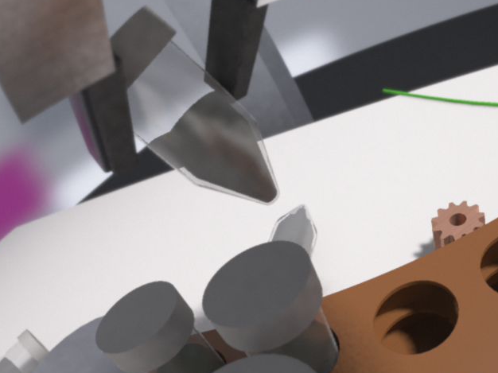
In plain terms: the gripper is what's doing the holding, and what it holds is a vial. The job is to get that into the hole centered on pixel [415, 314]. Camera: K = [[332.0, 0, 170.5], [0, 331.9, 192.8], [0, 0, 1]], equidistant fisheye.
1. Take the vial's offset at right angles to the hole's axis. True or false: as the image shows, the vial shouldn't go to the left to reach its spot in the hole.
True
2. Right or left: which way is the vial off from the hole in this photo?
It's off to the left.
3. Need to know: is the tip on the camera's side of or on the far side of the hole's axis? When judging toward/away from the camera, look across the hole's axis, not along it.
far side
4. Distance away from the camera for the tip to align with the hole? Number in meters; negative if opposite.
-0.0289
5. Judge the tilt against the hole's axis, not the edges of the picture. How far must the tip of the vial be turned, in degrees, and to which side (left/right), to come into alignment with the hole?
14 degrees, left
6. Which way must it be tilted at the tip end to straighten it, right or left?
left
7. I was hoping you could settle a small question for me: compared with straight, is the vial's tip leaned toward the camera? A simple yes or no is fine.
No
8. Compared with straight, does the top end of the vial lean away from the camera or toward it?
toward
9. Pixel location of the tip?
(272, 197)
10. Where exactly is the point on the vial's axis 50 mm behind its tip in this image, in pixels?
(151, 87)
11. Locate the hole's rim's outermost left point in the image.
(374, 331)
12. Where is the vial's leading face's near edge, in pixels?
(273, 203)
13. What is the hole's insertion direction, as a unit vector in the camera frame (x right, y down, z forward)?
[0.52, 0.81, 0.28]
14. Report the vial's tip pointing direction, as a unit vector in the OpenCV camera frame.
[0.74, 0.58, 0.34]
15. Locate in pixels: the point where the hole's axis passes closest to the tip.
(394, 202)
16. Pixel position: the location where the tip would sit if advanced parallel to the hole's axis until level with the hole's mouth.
(314, 288)
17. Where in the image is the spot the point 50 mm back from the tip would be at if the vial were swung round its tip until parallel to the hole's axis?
(191, 53)
